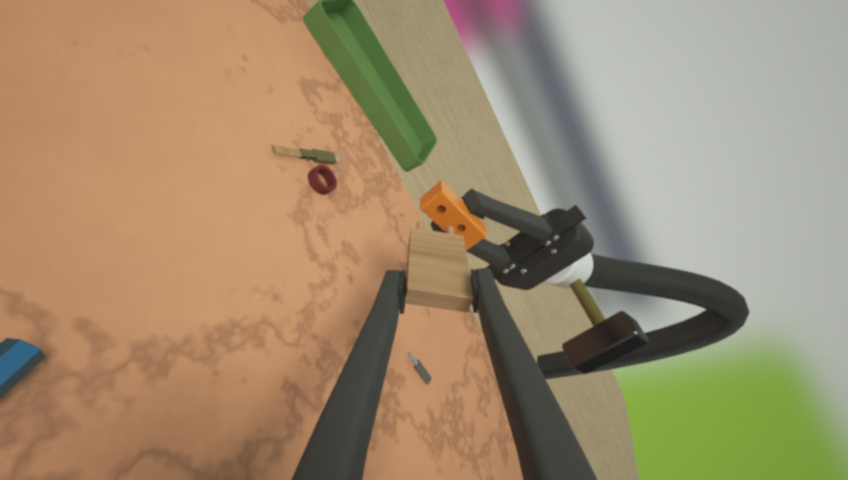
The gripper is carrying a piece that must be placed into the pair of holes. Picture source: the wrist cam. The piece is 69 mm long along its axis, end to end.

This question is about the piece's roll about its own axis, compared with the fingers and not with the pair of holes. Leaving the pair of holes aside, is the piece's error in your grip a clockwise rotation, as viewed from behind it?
Yes
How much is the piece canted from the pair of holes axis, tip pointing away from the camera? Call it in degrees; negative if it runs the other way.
1
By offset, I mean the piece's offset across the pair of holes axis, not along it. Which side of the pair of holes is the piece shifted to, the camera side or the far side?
The far side, 4.0 mm.
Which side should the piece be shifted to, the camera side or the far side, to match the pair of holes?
The camera side, 4.0 mm.
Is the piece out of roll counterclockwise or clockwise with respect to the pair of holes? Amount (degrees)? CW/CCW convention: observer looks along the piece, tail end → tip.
counterclockwise, 35°
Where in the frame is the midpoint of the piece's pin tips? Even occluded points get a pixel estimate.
(435, 226)
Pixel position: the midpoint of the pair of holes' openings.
(451, 219)
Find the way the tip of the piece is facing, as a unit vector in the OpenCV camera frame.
[0.00, -0.55, 0.83]
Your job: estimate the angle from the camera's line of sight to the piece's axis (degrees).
31°
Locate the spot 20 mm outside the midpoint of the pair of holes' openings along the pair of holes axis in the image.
(452, 236)
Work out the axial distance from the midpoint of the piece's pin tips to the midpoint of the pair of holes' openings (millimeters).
1.5 mm
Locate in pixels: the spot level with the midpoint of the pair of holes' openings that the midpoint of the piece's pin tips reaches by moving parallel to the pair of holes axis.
(435, 225)
